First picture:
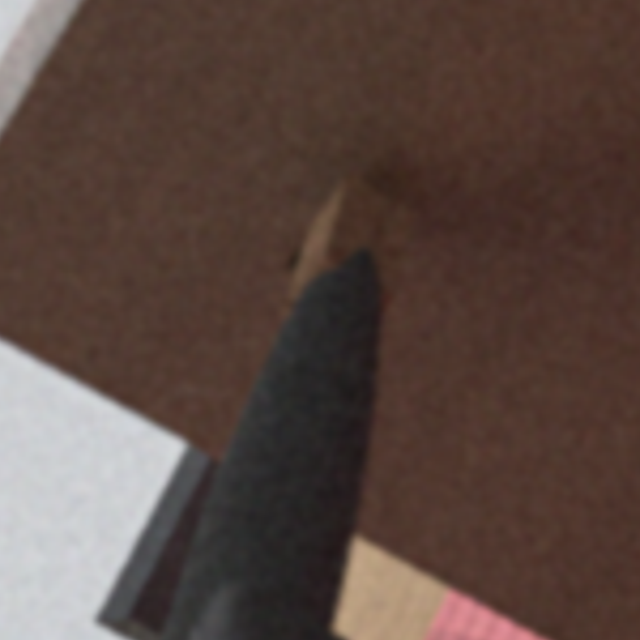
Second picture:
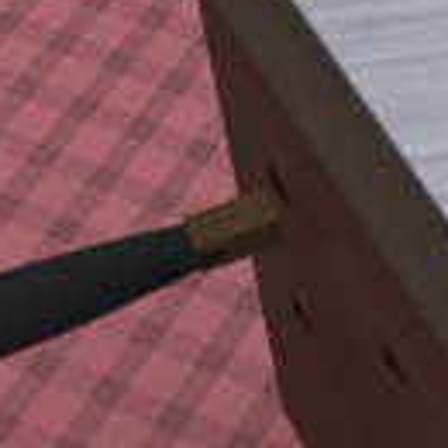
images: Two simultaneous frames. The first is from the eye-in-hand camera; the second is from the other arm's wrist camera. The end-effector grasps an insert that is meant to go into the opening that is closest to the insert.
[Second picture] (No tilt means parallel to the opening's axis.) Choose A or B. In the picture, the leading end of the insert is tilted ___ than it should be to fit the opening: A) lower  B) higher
A
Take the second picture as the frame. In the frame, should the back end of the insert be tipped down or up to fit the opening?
down
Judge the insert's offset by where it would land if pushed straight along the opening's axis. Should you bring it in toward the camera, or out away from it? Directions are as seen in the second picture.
Out away from it
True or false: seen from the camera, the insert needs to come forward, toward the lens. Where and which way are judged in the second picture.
False
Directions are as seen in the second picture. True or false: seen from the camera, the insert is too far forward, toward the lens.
True
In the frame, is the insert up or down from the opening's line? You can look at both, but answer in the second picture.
It's down from the line in the frame.
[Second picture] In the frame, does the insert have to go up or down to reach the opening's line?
It has to go up in the frame.
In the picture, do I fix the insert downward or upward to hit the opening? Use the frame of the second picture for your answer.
Fix it upward in the picture.
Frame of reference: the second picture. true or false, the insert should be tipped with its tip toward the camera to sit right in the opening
false
